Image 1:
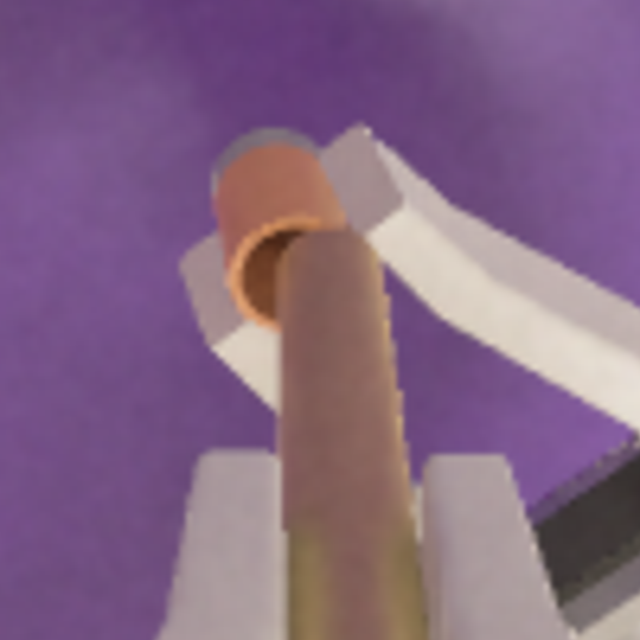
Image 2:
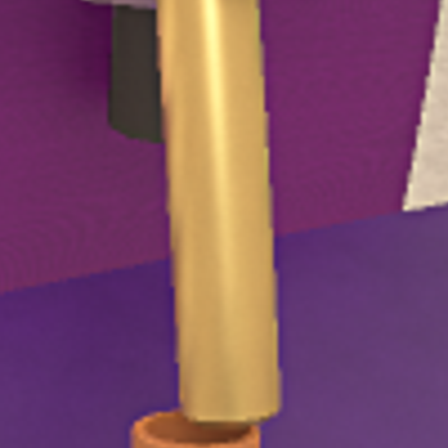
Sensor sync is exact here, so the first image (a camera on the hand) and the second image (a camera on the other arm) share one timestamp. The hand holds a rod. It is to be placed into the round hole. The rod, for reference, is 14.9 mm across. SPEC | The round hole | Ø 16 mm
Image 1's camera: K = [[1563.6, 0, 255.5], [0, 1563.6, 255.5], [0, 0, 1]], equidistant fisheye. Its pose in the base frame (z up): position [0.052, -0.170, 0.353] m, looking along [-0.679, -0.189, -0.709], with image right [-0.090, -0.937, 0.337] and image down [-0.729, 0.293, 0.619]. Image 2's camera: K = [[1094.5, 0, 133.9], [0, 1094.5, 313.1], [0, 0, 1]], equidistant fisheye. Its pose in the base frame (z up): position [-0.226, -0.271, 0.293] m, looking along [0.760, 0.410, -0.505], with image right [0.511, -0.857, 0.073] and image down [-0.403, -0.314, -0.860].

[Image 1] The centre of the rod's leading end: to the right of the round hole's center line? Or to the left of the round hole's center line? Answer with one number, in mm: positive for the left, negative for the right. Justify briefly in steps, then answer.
Leading end at (329, 268), round hole at (295, 276)
Gap along the axis ≈ 1.9 mm
Pushed straight in, it lands at (327, 262)
Its miss has a component of 35.1 px to the right
Scale that way ≈ 6.93 px/mm
Offset = 35.1 / 6.93 = 5.1 mm
Answer: -5.1

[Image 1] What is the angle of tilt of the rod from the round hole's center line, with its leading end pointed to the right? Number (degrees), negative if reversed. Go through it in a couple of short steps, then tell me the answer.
Leading end at (329, 268)
50 mm back along its center line: (344, 472)
If it were straight, that would be at (390, 473)
The difference has a component of 44.2 px to the left
At about 8.64 px/mm, that's 44.2 / 8.64 = 5.1 mm
Its tail end leans asin(5.1 / 50) = 6° that way, so its leading end points to the right
Answer: 6
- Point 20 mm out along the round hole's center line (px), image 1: (313, 348)
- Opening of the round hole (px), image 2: (197, 427)
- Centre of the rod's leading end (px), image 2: (231, 418)
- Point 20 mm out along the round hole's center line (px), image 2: (201, 297)
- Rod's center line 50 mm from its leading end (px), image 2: (212, 80)
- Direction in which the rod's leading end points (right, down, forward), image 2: [0.06, 0.99, 0.13]
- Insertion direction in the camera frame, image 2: [-0.02, 0.98, 0.20]
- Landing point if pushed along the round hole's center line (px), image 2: (230, 430)
